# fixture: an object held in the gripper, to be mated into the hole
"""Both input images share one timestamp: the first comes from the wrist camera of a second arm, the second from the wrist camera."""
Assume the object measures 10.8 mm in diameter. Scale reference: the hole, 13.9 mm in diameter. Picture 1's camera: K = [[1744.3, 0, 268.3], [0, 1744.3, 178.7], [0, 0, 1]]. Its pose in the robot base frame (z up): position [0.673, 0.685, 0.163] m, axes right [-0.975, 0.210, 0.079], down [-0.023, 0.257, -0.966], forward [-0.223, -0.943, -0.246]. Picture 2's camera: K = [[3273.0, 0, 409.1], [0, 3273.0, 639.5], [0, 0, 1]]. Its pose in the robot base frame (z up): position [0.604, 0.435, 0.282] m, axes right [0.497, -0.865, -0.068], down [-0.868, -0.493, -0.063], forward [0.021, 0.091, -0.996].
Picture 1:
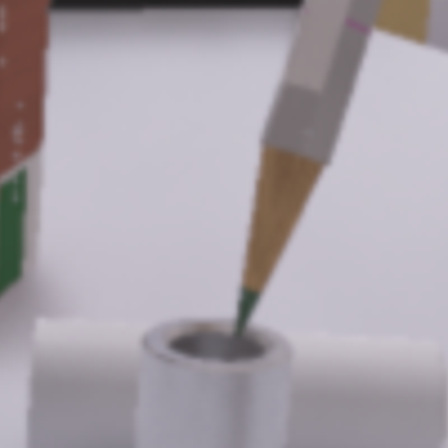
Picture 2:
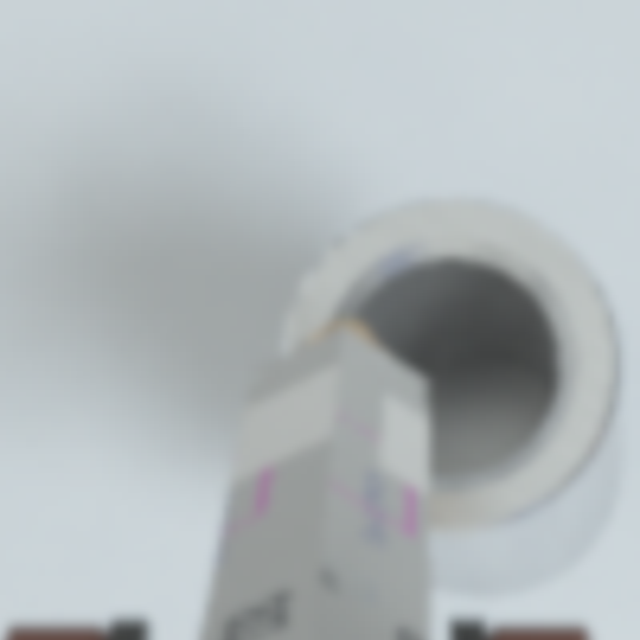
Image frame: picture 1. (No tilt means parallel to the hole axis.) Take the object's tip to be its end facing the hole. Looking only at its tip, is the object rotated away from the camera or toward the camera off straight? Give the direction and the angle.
Toward the camera, 17°
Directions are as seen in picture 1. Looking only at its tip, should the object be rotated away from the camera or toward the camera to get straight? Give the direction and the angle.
Away from the camera, 17°
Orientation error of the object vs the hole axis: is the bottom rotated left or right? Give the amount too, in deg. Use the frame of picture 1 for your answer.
13° left
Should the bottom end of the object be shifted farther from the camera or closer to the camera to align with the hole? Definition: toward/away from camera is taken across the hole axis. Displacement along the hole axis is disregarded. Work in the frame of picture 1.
Farther
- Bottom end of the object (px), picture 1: (237, 334)
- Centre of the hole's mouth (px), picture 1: (218, 341)
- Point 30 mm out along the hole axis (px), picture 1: (234, 132)
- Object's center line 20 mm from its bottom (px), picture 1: (281, 194)
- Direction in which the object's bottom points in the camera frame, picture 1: [-0.30, 0.95, -0.06]
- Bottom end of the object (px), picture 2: (345, 323)
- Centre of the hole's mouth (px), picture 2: (449, 364)
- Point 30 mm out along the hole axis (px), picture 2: (417, 280)
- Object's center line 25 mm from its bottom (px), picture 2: (337, 421)
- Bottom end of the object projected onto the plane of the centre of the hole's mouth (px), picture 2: (350, 331)
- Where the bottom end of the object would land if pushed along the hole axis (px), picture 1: (235, 357)
